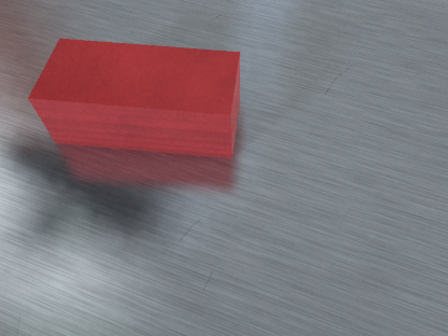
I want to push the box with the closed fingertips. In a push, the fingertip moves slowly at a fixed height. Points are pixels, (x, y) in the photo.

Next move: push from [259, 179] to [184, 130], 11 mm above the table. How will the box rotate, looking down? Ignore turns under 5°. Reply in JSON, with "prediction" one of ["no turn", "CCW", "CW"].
{"prediction": "CCW"}
